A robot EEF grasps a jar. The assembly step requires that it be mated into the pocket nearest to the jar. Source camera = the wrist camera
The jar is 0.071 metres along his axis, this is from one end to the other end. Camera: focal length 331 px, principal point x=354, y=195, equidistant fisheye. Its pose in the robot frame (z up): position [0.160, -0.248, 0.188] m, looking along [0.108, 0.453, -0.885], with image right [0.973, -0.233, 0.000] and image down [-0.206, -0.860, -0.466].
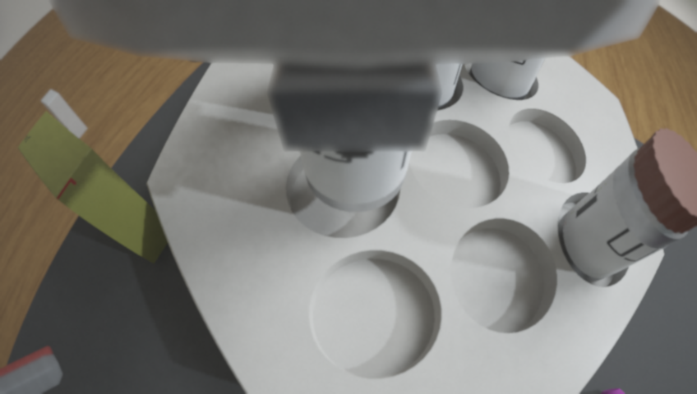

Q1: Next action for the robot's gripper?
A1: Shift the jar 5 mm left. Then slide it straight in.
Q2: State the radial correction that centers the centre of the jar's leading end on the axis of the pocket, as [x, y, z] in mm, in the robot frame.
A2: [-5.0, 1.5, 0.0]
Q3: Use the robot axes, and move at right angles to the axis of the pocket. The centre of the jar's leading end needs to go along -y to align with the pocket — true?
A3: no
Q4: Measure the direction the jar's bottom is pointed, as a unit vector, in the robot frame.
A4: [0.00, 0.00, -1.00]
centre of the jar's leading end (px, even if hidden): x=355, y=169
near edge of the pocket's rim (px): x=343, y=238
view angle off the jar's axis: 32°
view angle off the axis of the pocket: 30°
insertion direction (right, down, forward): [0.00, 0.47, 0.88]
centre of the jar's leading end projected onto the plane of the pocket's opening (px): x=355, y=184
